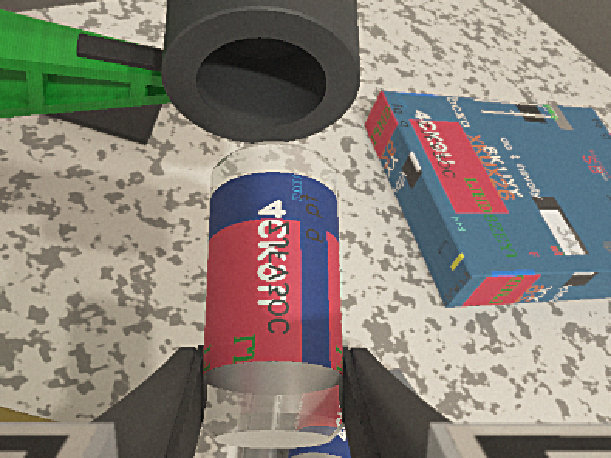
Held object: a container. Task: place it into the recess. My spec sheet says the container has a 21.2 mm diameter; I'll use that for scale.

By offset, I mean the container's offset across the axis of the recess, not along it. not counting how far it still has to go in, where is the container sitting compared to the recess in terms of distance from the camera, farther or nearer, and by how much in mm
nearer, 0.9 mm

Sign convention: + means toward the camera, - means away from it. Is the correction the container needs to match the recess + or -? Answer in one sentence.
The correction is -.

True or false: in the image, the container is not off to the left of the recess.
True

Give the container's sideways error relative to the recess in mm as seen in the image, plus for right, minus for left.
+2.3 mm

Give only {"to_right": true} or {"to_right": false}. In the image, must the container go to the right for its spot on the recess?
{"to_right": false}
